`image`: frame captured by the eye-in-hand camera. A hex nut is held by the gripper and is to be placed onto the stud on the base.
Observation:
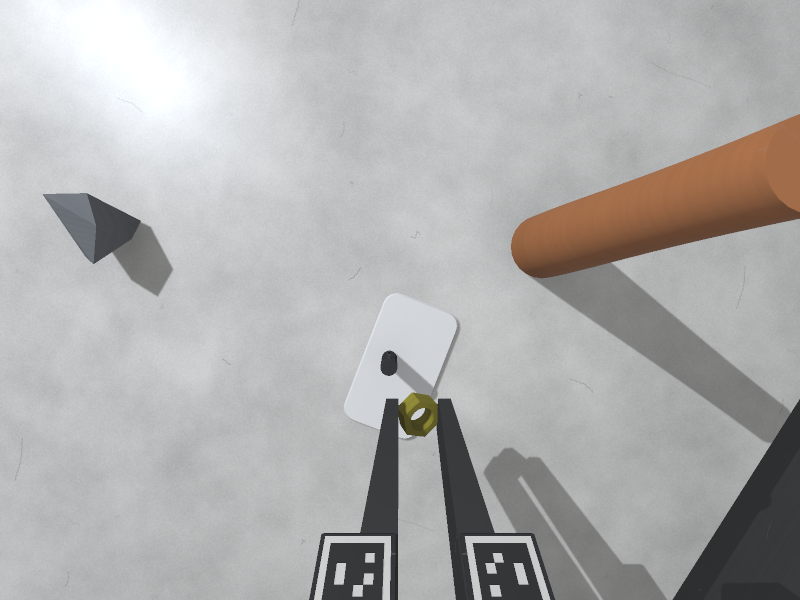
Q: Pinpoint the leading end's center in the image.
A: (414, 409)
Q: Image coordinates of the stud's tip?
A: (388, 367)
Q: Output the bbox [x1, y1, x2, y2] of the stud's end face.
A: [380, 359, 397, 375]
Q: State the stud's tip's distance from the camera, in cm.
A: 16.4 cm
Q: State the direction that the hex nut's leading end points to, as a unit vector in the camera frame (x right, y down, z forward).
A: [-0.36, -0.25, 0.90]
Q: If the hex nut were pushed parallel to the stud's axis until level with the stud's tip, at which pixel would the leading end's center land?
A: (410, 386)
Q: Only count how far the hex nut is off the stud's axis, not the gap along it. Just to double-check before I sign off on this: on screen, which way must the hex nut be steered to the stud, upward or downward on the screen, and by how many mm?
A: Upward, 9 mm
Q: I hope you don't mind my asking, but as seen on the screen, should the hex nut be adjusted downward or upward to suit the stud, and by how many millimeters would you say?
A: Upward, 9 mm
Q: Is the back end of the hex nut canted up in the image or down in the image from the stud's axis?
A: down
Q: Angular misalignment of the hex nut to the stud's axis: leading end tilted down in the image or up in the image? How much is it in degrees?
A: up, 13°
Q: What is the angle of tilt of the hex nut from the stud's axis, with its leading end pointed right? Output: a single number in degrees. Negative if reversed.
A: -20
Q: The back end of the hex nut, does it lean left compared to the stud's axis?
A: no
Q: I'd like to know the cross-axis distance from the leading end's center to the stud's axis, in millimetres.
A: 13 mm
